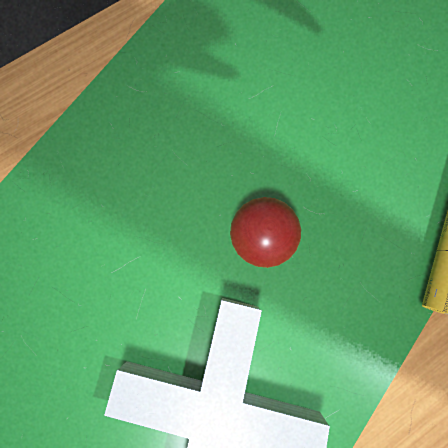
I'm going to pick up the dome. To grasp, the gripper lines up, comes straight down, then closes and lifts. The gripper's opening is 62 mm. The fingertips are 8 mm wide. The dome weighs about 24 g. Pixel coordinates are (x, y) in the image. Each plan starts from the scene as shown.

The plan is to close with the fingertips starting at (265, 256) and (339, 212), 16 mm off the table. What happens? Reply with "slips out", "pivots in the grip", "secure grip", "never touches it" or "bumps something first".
bumps something first

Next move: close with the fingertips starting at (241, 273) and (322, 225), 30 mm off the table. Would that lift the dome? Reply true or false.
false
